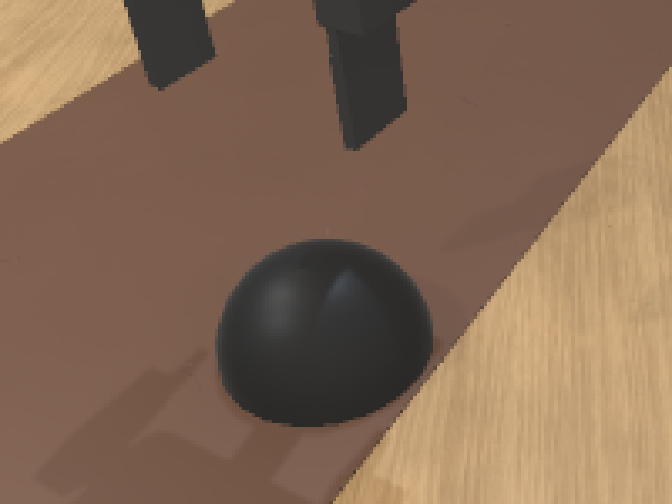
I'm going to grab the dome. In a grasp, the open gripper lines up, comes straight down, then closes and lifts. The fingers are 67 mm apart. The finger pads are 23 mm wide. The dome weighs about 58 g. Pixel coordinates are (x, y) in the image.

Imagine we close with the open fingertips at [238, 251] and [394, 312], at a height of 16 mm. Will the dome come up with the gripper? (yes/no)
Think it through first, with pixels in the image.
Way in: a finger hits the dome at [375, 300].
Answer: no
